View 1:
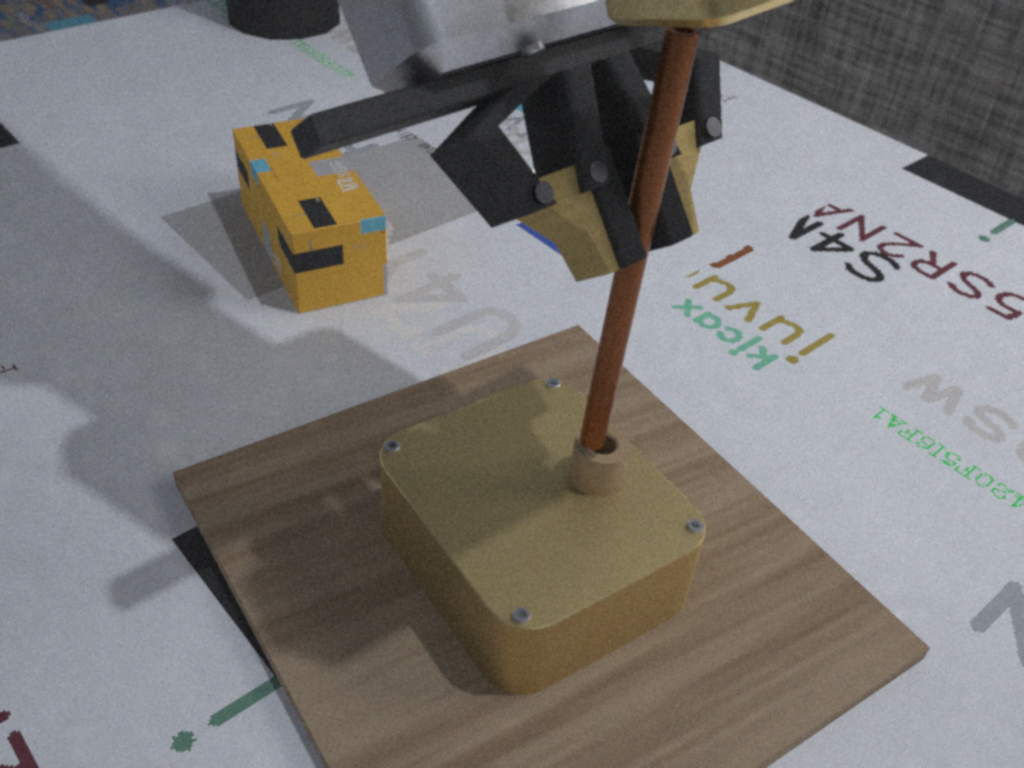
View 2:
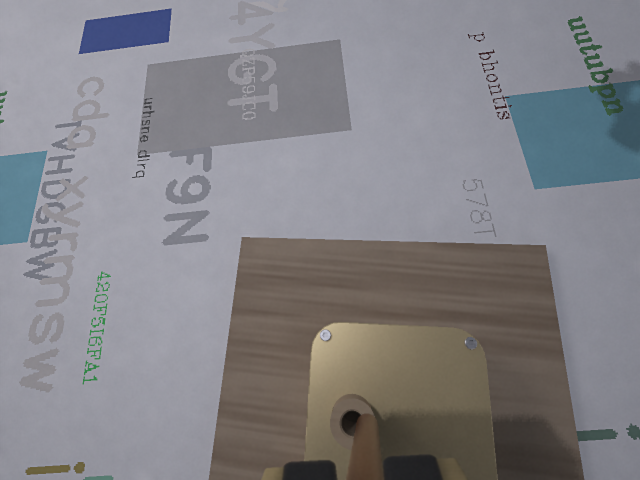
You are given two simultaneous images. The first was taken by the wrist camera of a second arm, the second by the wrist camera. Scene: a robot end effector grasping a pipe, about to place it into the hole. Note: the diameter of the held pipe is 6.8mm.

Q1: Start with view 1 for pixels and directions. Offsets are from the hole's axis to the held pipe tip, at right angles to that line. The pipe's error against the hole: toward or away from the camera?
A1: Toward
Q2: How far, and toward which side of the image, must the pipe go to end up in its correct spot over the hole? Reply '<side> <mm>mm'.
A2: right 2.9mm
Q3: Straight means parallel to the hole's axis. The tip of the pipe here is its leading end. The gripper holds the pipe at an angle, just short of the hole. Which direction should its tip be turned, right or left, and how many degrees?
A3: Right, 2 degrees
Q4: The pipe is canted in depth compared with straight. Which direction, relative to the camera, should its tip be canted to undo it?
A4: Away from the camera
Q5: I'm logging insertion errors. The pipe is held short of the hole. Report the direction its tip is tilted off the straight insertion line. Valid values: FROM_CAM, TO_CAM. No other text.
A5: TO_CAM
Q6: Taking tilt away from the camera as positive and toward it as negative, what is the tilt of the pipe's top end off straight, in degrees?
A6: +3°
